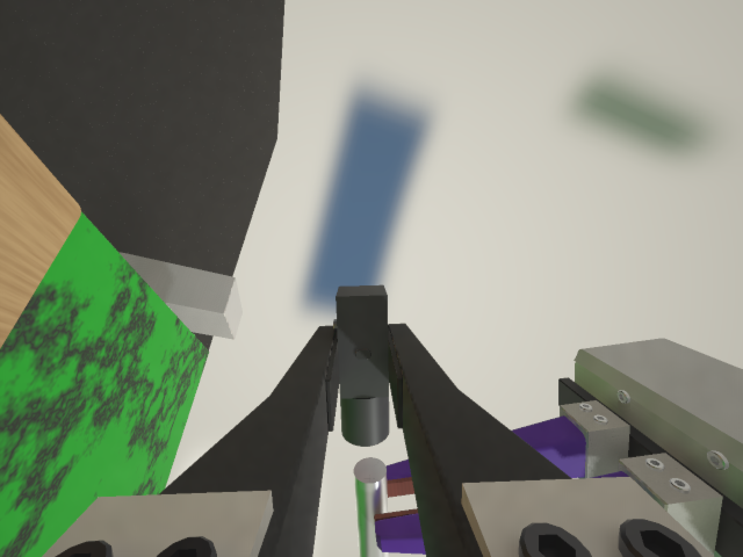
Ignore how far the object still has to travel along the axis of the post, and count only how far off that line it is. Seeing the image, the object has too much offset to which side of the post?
The left

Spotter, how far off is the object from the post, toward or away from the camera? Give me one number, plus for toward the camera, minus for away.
+4.2 mm
